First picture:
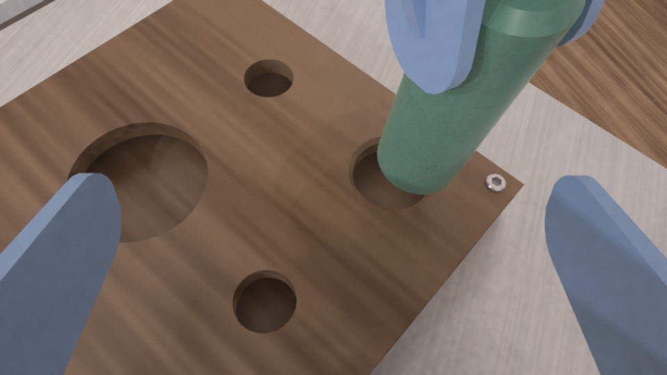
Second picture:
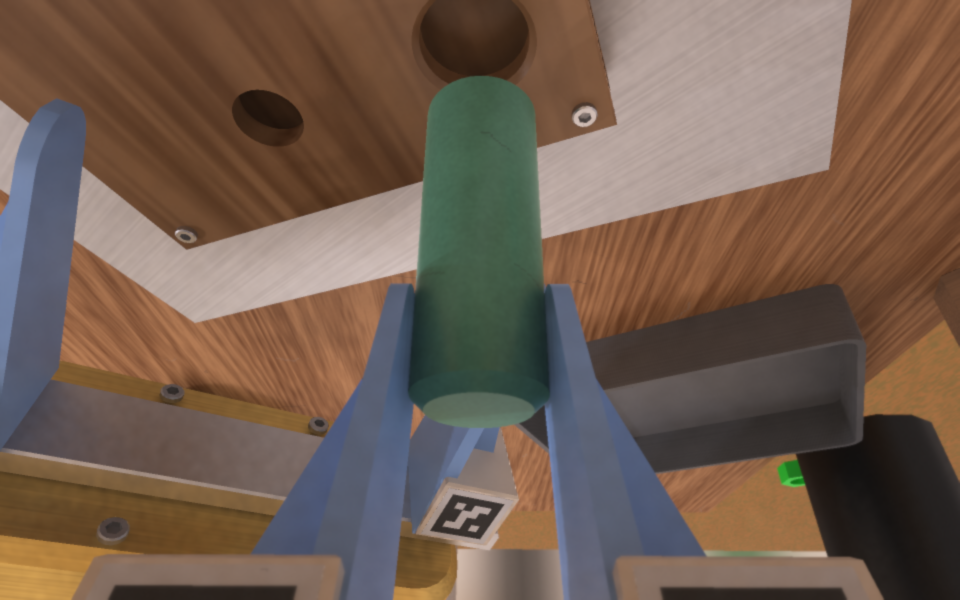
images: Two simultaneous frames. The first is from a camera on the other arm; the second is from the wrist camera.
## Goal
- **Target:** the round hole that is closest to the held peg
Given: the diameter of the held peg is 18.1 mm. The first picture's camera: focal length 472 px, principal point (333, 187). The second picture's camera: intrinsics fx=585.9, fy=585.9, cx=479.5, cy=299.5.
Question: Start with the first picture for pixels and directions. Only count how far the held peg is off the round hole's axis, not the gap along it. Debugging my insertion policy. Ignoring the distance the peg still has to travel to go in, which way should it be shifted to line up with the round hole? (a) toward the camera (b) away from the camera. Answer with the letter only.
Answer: b
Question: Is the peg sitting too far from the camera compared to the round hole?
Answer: No
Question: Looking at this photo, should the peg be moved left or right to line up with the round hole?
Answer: It should be moved left.
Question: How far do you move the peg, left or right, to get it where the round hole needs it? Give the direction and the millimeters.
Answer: 4.3 mm left
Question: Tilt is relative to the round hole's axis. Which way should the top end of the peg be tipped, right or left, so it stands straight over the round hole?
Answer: It should be tipped left.
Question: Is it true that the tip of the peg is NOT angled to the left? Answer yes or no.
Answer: no
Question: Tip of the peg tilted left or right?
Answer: Left
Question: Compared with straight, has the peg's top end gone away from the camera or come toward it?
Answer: Toward
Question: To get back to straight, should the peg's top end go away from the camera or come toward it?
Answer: Away
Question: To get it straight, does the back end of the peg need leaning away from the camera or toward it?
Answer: Away from the camera
